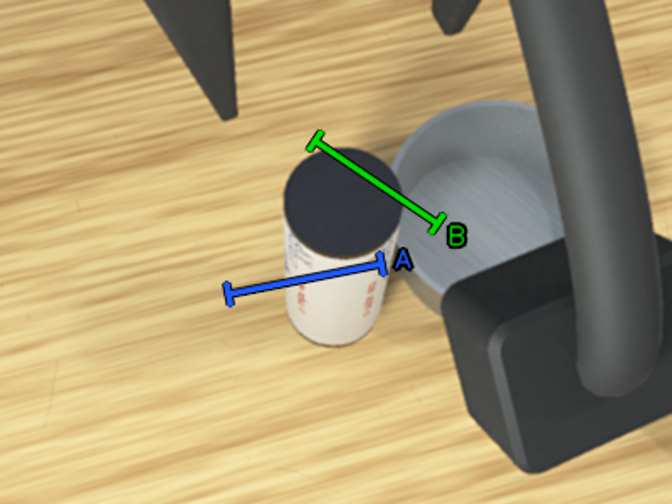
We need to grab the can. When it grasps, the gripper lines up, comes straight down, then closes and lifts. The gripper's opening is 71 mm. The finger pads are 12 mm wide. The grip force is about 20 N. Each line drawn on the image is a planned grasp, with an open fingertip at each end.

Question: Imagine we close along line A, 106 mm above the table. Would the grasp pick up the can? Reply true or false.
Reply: false
